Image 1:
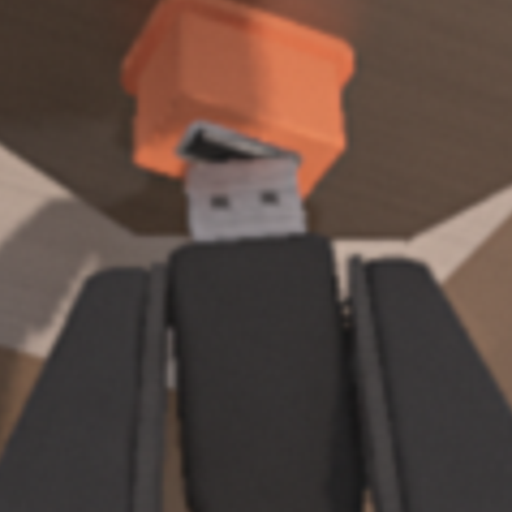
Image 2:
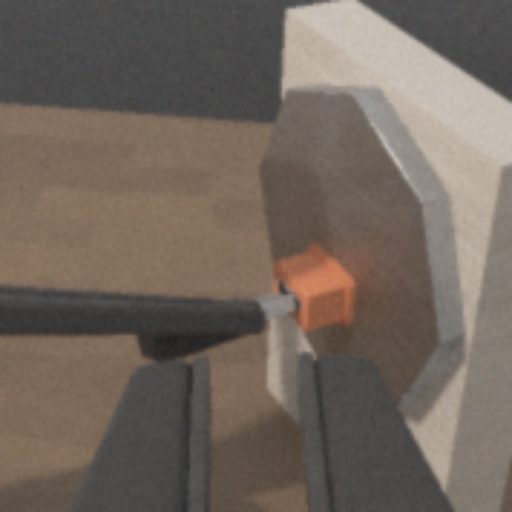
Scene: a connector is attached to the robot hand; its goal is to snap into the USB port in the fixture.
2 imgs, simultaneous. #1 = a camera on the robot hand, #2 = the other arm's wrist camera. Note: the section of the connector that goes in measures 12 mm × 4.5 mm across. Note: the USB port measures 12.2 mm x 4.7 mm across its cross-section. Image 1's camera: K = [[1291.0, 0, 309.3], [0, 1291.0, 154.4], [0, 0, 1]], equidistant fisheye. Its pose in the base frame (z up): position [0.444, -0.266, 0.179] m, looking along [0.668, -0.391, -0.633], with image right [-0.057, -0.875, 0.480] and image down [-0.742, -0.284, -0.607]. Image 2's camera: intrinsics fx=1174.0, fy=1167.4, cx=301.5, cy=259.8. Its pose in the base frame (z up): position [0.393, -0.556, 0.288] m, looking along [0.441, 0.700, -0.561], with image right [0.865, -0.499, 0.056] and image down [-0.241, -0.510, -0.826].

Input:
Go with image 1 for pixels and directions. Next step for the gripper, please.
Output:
Tilt the connector's rear end 4° left, pivoting on its tip. Turn it 28° clockwise, as seen from its rear end. Shift the connector 0.0008 m towards the camera. Then slide it straight in.

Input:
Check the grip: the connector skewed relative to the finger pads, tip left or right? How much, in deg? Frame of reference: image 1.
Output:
left, 4°
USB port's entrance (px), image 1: (239, 155)
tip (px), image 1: (240, 172)
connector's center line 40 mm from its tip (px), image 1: (278, 500)
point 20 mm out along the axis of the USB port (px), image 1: (243, 301)
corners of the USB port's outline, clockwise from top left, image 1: (198, 126), (297, 158), (277, 183), (180, 152)
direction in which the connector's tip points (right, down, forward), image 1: [-0.12, -0.76, 0.64]
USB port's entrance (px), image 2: (289, 296)
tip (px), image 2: (284, 300)
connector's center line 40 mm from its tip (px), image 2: (164, 342)
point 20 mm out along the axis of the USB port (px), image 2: (229, 314)
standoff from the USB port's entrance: 0.0019 m
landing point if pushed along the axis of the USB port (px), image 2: (290, 299)
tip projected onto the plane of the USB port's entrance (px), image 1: (240, 160)
